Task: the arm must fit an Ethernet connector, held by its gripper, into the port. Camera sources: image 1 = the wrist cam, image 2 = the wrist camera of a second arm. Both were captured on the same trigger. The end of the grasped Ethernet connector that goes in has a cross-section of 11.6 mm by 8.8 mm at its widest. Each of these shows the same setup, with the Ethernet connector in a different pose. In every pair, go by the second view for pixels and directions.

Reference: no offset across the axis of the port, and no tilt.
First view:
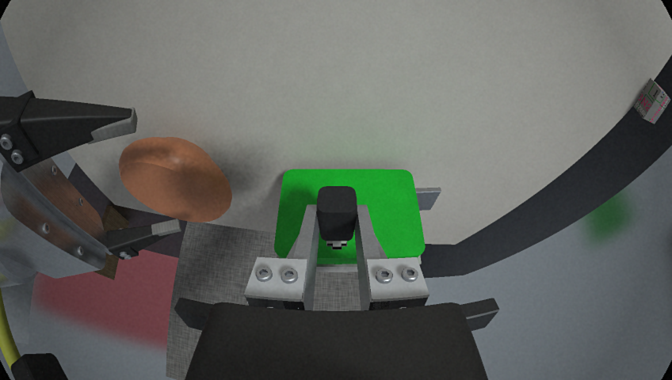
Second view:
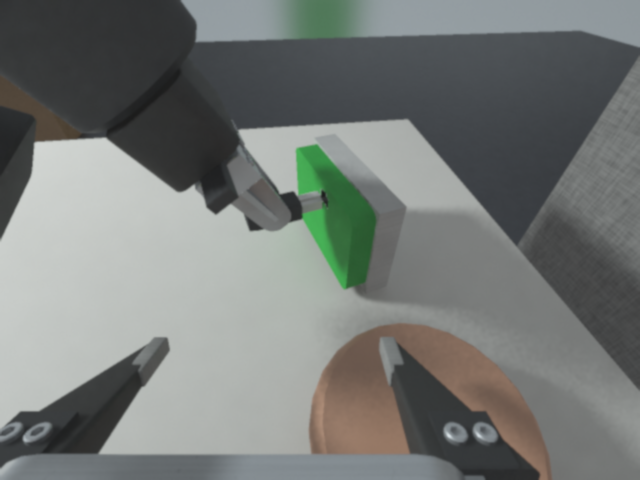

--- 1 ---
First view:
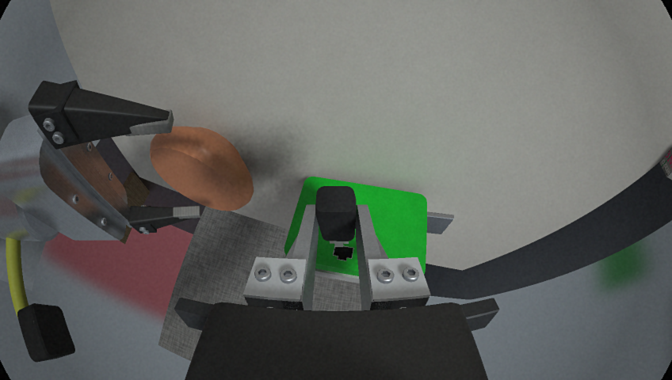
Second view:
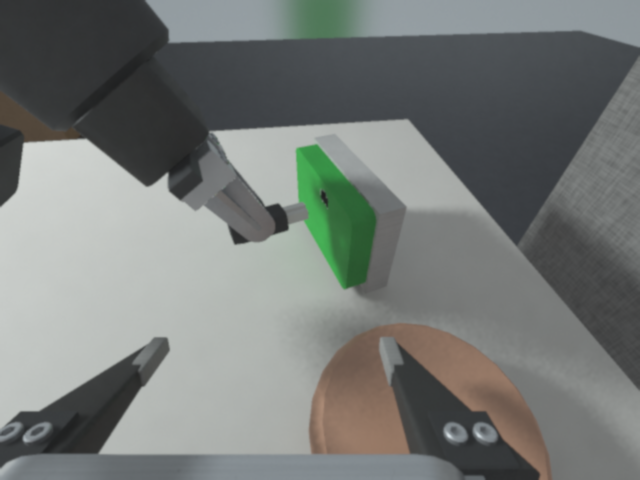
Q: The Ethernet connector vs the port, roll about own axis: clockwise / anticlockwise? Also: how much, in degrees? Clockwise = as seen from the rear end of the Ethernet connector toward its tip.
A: Anticlockwise, 9°
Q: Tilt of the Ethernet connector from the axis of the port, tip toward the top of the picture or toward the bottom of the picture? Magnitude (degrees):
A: Up, 1°
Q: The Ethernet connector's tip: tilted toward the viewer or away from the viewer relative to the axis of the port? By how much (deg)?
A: Away, 2°
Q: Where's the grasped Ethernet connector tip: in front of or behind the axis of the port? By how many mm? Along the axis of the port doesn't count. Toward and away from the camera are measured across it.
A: In front, 0.6 mm
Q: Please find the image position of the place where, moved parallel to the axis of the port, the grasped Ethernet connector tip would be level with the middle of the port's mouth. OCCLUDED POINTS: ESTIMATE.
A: [326, 205]
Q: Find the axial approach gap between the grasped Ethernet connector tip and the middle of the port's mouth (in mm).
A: 15.2 mm

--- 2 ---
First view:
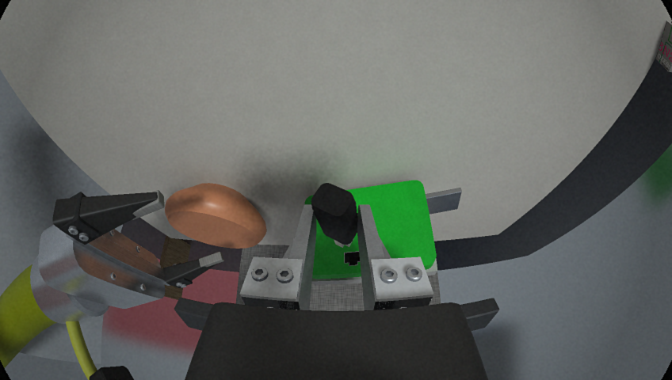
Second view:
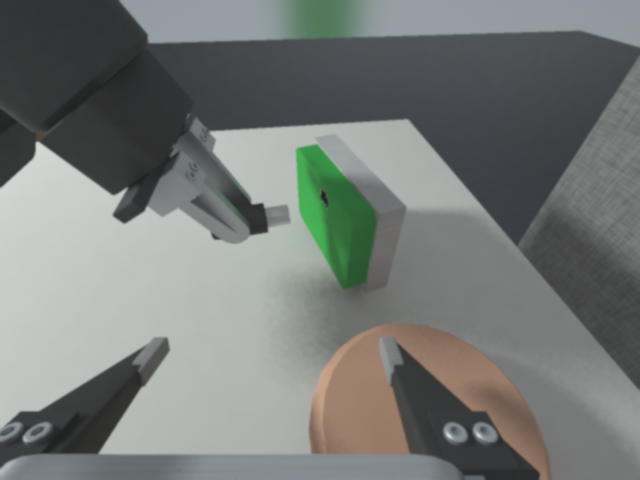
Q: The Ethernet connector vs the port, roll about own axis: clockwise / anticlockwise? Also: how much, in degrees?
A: Clockwise, 30°
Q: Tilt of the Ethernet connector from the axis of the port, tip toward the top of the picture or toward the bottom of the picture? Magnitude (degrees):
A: Down, 5°
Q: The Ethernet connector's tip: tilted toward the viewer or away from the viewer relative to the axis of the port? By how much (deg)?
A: Toward, 7°
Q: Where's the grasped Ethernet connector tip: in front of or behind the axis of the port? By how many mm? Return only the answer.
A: Behind, 3.3 mm
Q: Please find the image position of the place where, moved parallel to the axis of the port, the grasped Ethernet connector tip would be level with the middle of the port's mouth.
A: [324, 205]
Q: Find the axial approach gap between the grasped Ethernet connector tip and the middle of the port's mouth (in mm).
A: 25.6 mm

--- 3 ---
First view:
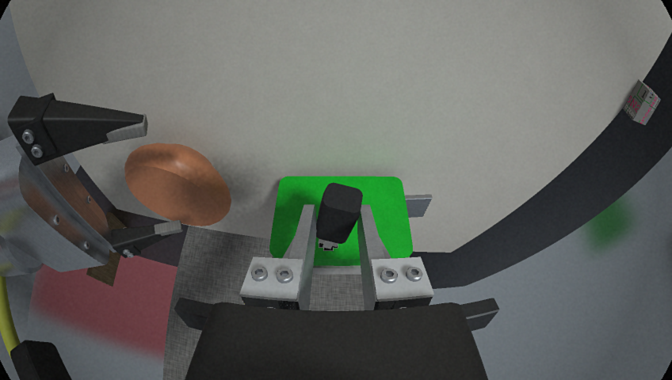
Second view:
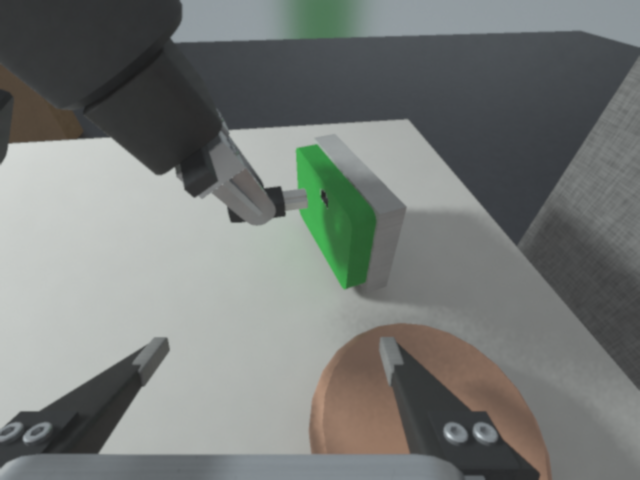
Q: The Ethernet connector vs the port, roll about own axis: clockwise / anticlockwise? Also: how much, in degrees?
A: Clockwise, 10°
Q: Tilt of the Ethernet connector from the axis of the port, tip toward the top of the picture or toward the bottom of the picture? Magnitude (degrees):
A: Down, 6°
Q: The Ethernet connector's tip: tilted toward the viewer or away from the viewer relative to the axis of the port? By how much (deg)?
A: Toward, 7°
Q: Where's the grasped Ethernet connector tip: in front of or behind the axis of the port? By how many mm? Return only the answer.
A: In front, 1.8 mm
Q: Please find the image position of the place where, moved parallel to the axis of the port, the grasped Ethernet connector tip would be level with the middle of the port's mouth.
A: [324, 193]
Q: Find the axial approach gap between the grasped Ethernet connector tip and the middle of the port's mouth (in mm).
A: 12.8 mm
